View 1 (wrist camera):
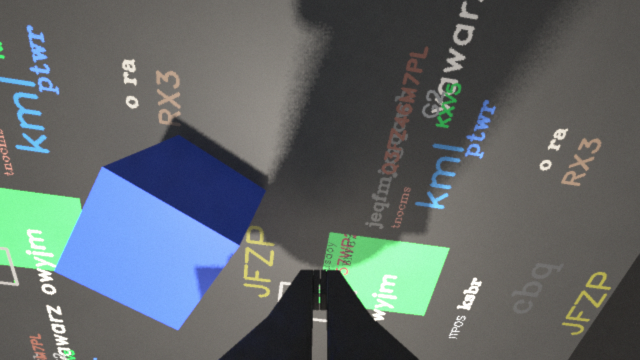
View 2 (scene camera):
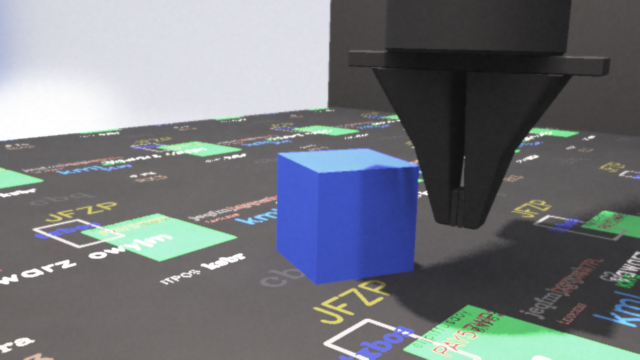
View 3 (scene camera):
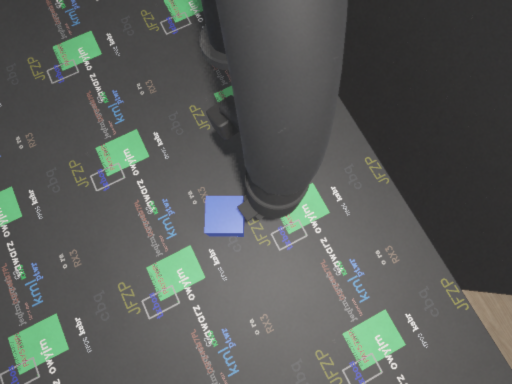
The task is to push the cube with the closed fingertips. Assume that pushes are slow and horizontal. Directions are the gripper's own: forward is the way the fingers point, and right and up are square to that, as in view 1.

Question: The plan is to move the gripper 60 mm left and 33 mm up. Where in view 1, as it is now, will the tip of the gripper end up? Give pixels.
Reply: [162, 205]

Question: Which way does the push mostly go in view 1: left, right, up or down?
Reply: left

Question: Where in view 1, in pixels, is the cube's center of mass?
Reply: [178, 223]

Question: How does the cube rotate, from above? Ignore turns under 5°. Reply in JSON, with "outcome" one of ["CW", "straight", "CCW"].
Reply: {"outcome": "CCW"}

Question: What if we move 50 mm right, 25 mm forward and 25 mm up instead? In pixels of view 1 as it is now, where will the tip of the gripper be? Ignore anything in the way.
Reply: [425, 198]

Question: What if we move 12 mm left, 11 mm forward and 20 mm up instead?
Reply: [293, 223]

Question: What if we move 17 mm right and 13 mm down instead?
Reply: [358, 300]

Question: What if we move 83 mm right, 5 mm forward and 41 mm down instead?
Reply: [487, 337]

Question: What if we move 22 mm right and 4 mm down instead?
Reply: [370, 284]
